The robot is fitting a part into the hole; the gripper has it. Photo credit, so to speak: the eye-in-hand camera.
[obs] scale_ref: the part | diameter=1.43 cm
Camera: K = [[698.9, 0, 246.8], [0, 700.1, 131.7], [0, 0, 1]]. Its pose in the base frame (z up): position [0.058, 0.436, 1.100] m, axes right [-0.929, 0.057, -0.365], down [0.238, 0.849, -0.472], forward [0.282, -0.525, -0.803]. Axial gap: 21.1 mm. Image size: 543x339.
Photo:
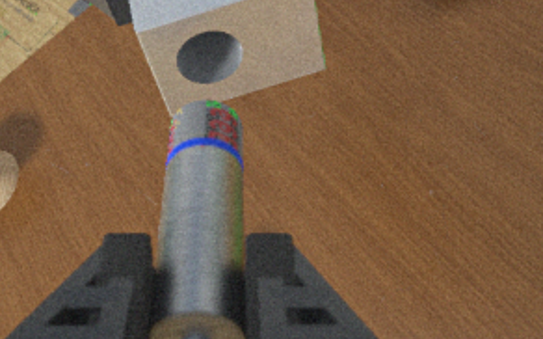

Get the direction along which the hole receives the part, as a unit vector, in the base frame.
[0.23, -0.96, -0.13]
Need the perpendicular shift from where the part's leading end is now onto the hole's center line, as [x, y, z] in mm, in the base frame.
[-4.1, -0.7, -1.9]
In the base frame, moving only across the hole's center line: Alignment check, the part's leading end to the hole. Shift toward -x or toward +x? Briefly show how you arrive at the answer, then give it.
Move to the right ≈ 4.5 mm, along [-0.95, -0.19, -0.26]
Move further from the camera ≈ 0.8 mm, along [0.22, 0.18, -0.96]
x: 4.5 × -0.95 + 0.8 × 0.22 = -4.1 mm
So: -x
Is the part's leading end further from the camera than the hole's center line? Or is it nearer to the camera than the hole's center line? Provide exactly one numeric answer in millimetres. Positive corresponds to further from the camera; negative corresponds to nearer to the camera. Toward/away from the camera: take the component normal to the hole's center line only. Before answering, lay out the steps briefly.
Tip at [206, 127], hole at [209, 58]
Gap along the axis ≈ 21.1 mm
Pushed straight in, it lands at [189, 60]
Its miss has a component of 2.8 px nearer to the camera
Scale that way ≈ 3.47 px/mm
Offset = 2.8 / 3.47 = 0.8 mm
So: -0.8
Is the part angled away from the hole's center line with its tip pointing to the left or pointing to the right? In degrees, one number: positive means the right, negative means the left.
10
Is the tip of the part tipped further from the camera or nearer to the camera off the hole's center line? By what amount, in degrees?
Further, 9 deg
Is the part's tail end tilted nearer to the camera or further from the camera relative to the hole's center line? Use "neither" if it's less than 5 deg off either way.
Nearer
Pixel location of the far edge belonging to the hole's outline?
[216, 82]
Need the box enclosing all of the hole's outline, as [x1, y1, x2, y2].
[176, 30, 242, 83]
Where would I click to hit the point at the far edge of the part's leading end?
[213, 154]
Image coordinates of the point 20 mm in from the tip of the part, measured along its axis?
[203, 197]
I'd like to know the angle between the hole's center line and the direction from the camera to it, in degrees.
41 deg
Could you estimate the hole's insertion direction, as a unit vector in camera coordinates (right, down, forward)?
[-0.22, -0.70, 0.68]
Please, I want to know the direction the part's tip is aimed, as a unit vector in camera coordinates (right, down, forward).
[-0.02, -0.62, 0.78]
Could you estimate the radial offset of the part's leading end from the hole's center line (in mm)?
4.5 mm
